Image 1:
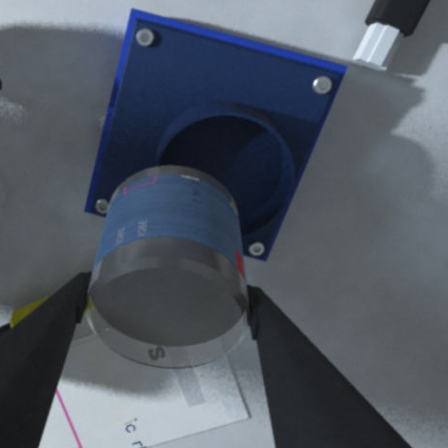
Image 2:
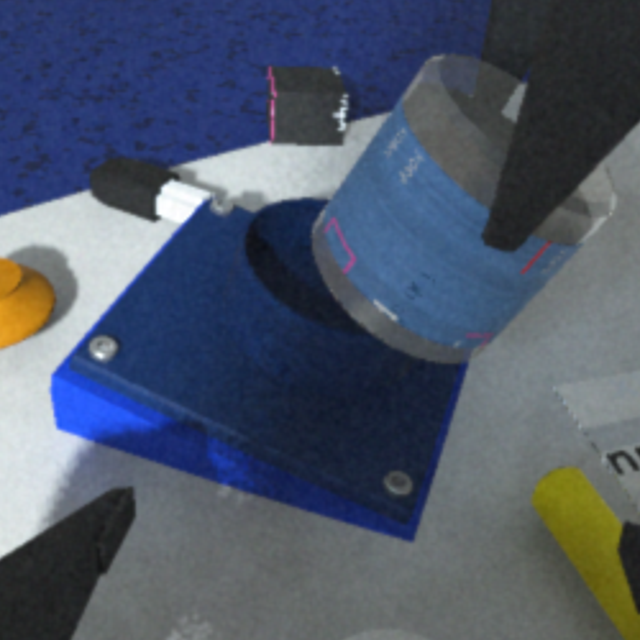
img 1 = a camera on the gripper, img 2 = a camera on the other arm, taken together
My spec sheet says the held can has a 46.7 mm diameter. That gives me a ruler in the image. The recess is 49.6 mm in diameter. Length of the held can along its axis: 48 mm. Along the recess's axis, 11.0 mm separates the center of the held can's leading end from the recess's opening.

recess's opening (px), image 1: [222, 180]
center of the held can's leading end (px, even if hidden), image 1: [172, 216]
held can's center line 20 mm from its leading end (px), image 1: [169, 254]
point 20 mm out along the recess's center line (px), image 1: [226, 201]
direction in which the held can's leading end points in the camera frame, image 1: [0.11, -0.56, 0.82]
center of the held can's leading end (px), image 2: [399, 285]
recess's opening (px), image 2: [344, 261]
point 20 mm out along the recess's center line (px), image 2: [369, 195]
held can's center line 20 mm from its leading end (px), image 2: [450, 222]
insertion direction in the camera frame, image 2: [-0.26, 0.71, 0.65]
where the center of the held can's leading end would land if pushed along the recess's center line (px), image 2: [384, 320]
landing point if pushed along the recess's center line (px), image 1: [173, 204]
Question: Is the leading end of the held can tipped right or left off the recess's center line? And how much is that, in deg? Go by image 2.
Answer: 13° left
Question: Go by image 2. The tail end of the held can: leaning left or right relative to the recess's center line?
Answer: right
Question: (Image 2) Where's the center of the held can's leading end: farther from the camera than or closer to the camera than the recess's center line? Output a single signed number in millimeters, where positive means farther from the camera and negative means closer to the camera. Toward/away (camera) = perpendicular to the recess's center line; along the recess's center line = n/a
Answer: -15.6
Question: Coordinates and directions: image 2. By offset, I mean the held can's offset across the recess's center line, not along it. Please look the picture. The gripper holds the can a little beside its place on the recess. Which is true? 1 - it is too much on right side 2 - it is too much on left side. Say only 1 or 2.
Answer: 1
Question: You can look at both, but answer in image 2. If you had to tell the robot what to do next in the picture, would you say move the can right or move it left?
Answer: I'd say move it left.
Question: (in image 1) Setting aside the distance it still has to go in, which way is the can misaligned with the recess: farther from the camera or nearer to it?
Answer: Farther
